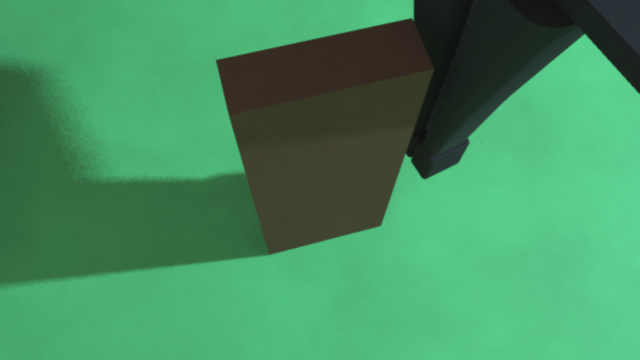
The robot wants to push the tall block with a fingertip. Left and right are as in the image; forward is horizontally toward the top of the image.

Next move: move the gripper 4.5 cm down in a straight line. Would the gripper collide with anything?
Yes
